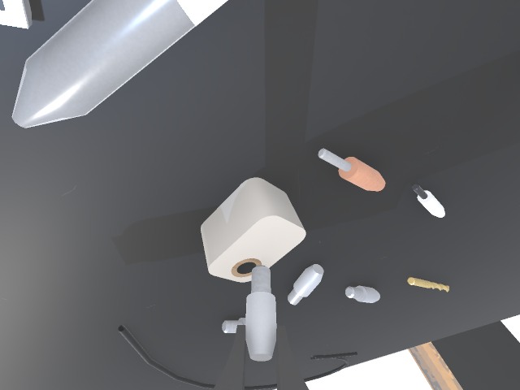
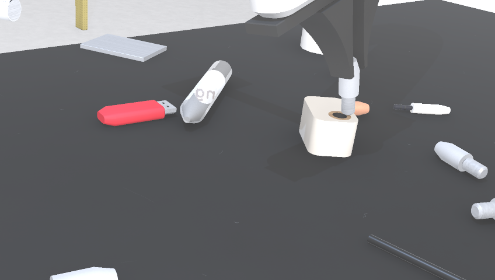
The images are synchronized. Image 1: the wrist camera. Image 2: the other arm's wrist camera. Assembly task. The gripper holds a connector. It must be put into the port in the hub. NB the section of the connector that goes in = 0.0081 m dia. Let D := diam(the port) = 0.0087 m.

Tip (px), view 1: (261, 268)
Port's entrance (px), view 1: (246, 268)
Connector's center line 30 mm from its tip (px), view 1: (261, 339)
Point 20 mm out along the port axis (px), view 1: (259, 311)
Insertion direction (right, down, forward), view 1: [-0.27, -0.68, 0.69]
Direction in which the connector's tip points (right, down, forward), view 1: [0.02, -0.70, 0.72]
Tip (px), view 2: (347, 112)
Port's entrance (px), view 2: (339, 115)
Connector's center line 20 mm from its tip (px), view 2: (348, 84)
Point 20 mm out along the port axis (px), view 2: (345, 83)
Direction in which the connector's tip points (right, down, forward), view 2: [0.08, 0.80, 0.60]
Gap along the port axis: 0.9 mm
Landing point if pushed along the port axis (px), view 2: (347, 114)
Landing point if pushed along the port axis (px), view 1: (260, 267)
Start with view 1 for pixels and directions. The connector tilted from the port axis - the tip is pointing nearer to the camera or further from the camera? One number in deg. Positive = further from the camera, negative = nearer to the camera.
3
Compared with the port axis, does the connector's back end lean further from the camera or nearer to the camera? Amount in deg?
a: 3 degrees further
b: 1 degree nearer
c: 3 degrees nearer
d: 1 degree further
c
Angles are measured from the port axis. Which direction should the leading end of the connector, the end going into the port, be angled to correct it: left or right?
left
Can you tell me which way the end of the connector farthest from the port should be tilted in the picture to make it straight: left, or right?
Right
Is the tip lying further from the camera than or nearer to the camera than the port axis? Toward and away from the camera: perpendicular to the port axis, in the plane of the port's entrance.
Further
